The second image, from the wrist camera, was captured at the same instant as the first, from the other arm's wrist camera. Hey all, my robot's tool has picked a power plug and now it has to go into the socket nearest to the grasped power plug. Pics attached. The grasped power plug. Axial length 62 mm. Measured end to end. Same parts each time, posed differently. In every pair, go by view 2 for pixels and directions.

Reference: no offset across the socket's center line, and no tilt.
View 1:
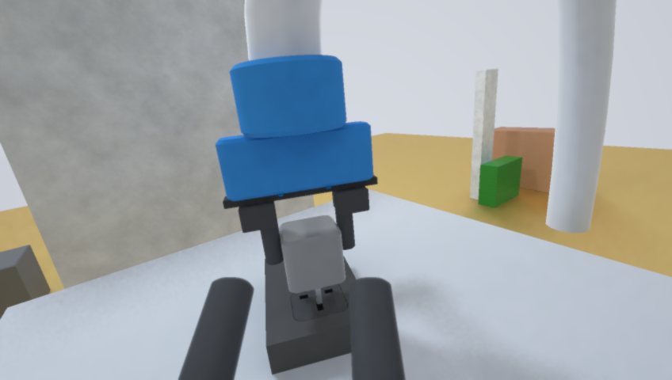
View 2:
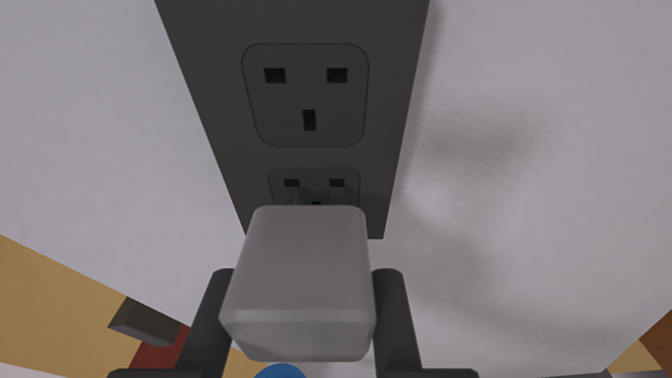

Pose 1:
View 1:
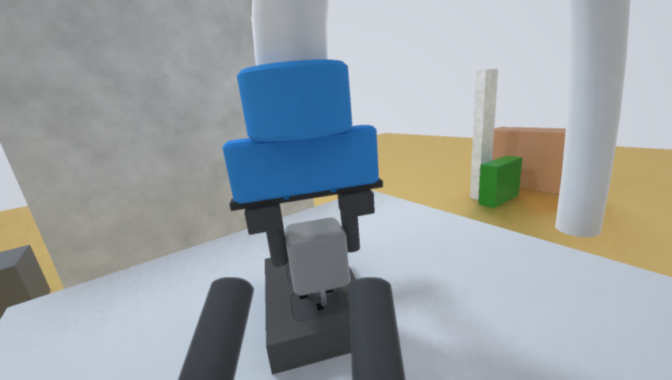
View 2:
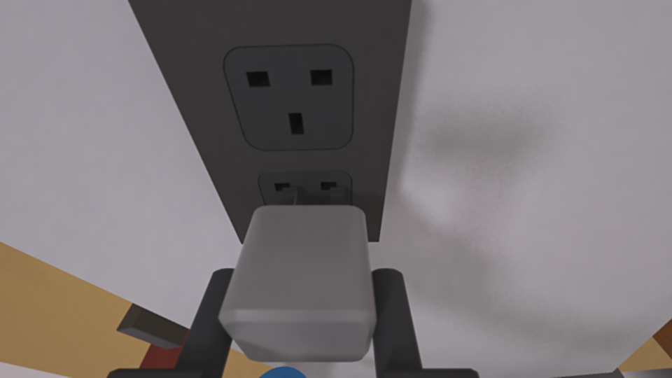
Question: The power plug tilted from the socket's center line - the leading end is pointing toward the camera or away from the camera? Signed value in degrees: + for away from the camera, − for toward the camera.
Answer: 0

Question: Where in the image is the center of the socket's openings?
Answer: (307, 200)

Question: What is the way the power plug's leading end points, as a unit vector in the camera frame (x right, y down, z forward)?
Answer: [0.00, -0.67, 0.74]
